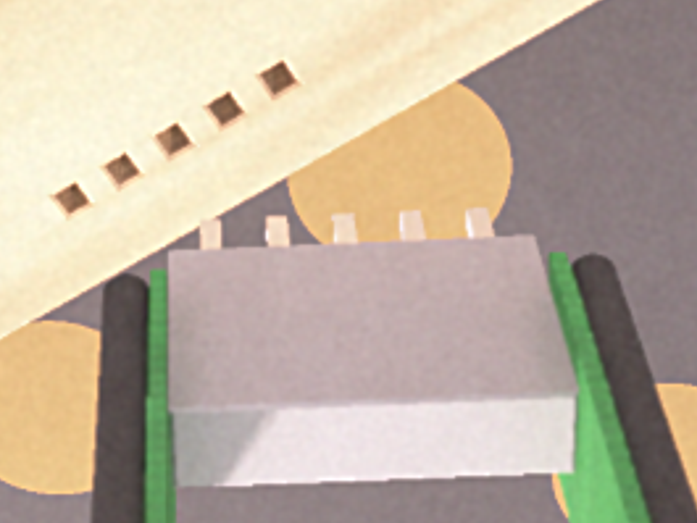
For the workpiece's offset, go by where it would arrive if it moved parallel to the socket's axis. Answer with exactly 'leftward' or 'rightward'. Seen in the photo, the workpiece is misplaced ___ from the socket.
rightward

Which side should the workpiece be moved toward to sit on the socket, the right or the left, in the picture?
left

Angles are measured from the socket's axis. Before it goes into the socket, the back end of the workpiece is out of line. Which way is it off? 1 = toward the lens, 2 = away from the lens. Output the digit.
1

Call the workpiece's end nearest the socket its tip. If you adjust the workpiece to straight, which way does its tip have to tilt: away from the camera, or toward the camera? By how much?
Toward the camera, 3.1 degrees

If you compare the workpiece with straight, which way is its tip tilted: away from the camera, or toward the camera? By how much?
Away from the camera, 3.1 degrees

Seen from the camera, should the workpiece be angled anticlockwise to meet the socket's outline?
Yes

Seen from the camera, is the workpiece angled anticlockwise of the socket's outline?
No

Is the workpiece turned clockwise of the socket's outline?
Yes.

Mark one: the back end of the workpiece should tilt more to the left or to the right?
left

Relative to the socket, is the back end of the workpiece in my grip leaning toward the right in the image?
Yes
